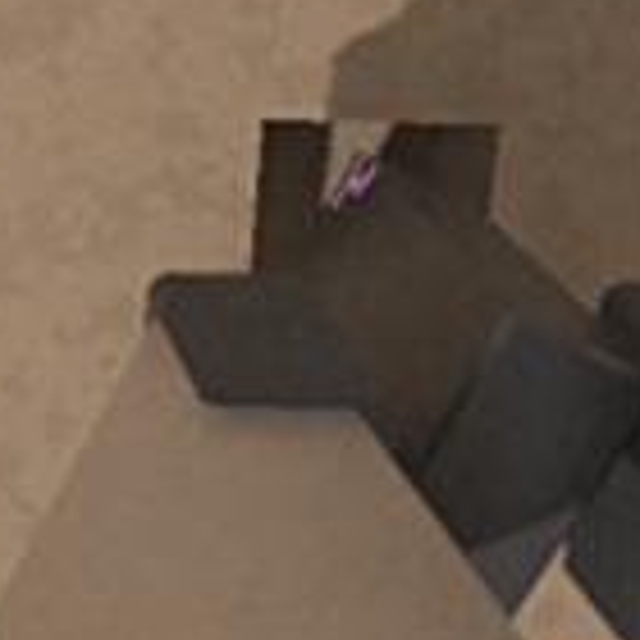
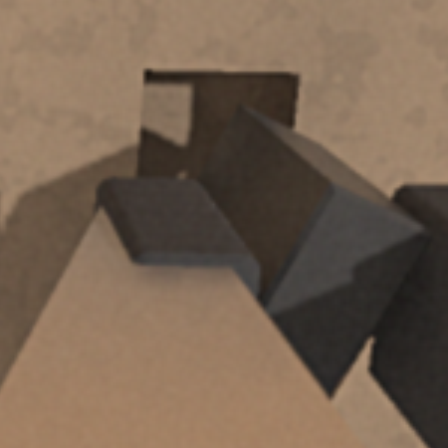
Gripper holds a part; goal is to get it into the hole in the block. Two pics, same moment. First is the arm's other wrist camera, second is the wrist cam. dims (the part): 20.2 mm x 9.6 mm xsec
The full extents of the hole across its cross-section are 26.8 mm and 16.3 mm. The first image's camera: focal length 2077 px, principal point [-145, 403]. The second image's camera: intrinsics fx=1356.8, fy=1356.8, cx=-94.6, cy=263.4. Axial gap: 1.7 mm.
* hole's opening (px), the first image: [362, 310]
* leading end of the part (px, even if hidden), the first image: [342, 306]
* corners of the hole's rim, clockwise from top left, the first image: [261, 118], [500, 124], [457, 492], [231, 487]
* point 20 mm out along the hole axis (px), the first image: [433, 401]
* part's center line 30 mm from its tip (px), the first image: [460, 468]
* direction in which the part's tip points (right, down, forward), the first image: [0.00, -0.35, 0.94]
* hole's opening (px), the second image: [210, 195]
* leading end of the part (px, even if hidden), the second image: [230, 206]
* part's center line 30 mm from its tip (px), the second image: [301, 294]
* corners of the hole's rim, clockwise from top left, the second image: [144, 69], [300, 72], [273, 314], [125, 310]
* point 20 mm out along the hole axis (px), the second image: [253, 253]
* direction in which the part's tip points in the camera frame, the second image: [0.03, -0.29, 0.96]
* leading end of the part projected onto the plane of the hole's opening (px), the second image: [226, 202]
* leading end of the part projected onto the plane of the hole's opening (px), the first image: [337, 299]

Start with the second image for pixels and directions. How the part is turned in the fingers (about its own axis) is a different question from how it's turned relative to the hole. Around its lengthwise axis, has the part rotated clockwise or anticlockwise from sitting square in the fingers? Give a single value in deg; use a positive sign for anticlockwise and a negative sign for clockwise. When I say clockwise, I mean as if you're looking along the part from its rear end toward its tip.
-25

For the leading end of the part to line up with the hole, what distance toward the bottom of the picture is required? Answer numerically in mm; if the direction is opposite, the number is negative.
-0.8

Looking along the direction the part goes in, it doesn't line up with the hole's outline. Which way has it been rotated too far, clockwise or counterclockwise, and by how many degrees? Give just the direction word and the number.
clockwise 25

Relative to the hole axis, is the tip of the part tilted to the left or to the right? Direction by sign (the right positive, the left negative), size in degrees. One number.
1

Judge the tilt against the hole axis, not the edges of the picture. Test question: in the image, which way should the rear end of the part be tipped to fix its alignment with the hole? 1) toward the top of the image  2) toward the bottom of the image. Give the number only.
2

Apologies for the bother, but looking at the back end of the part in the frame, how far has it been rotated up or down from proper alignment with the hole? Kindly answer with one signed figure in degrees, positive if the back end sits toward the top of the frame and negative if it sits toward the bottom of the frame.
+2°

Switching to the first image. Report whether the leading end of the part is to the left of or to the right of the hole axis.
left

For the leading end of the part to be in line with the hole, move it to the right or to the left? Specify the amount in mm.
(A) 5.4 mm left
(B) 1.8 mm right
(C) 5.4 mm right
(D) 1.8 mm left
B
